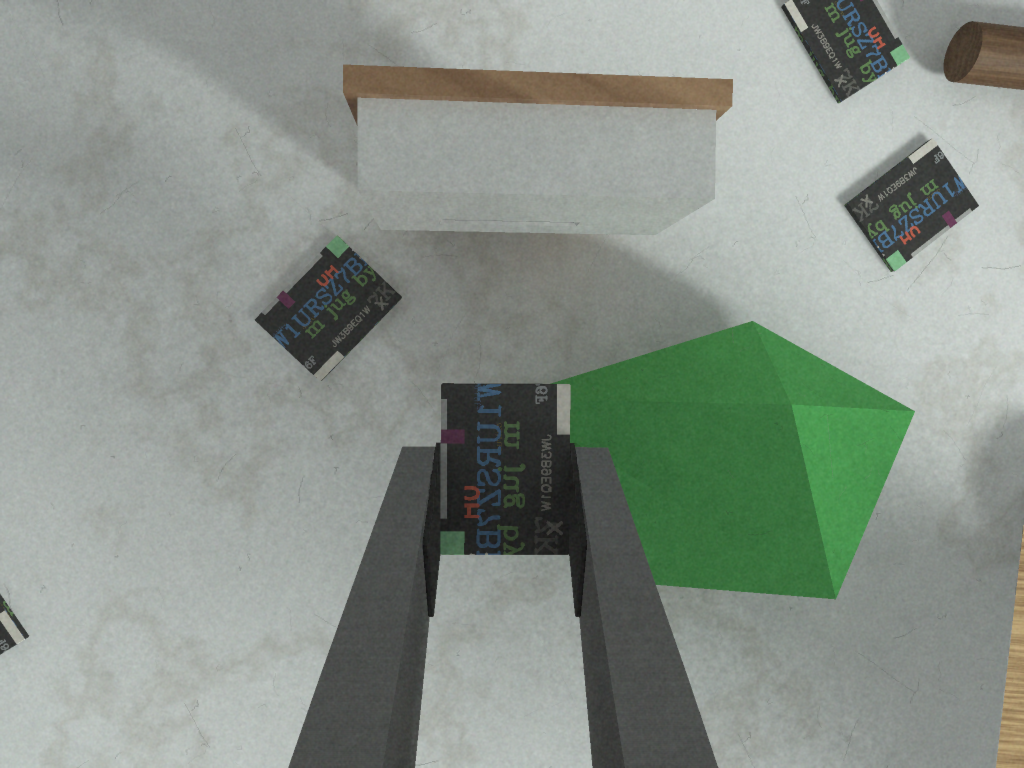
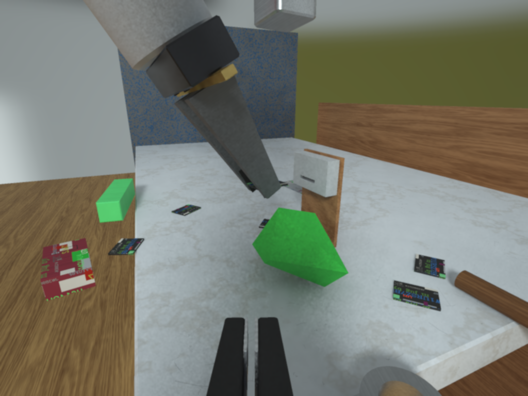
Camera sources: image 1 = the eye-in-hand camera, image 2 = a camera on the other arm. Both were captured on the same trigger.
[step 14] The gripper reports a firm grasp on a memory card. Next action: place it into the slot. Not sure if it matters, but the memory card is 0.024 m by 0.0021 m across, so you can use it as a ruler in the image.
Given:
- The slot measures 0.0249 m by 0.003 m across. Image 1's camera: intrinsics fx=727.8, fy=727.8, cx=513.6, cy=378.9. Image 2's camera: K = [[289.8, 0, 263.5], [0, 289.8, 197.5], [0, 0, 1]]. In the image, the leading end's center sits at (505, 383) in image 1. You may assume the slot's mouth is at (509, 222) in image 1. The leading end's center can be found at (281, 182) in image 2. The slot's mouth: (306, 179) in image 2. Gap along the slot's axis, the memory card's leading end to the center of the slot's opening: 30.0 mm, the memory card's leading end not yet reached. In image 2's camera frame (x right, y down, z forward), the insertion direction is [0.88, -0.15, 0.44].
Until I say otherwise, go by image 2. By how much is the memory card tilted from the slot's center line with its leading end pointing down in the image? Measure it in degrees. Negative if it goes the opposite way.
0
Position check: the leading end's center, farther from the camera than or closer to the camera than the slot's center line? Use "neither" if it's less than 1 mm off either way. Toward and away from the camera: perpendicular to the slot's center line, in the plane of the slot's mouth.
neither
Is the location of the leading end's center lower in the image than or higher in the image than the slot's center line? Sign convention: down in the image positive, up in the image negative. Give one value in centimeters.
-0.08
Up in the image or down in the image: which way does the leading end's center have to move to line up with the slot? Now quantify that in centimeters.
0.08 cm down
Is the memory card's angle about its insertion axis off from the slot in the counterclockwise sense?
Yes.
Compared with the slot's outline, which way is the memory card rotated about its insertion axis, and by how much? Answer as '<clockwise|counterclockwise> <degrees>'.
counterclockwise 4
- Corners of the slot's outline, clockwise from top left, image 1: (442, 220), (576, 222), (574, 225), (442, 223)
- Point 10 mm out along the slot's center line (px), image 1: (509, 276)
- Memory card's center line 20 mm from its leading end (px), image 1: (505, 490)
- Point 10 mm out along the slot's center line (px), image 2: (298, 180)
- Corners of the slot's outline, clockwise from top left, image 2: (299, 175), (314, 180), (314, 183), (299, 177)
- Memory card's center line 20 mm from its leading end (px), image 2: (263, 184)
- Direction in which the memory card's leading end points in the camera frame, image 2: [0.88, -0.15, 0.44]
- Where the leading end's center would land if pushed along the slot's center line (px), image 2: (306, 178)
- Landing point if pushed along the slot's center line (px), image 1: (506, 222)
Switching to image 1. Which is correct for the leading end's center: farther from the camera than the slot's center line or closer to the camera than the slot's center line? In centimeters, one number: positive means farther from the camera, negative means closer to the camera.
-0.07
